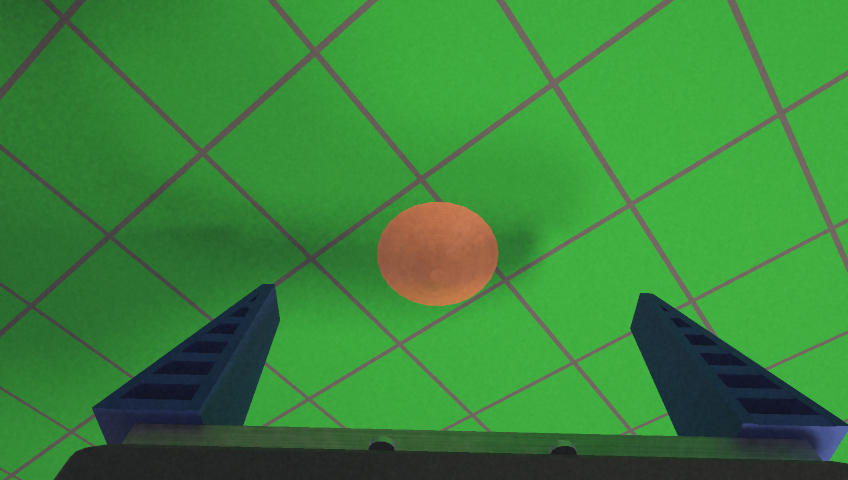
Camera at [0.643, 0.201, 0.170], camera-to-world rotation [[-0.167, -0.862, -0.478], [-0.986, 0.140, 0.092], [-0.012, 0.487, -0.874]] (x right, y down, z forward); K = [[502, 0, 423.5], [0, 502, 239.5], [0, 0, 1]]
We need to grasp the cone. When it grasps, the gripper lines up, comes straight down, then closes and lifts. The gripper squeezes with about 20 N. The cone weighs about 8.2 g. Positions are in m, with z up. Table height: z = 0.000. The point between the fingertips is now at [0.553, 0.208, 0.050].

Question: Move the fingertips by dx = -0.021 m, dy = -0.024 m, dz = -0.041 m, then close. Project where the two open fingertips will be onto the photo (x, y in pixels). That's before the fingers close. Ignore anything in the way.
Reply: [382, 273] and [658, 280]

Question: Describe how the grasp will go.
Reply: It slips out of the fingers as they lift.
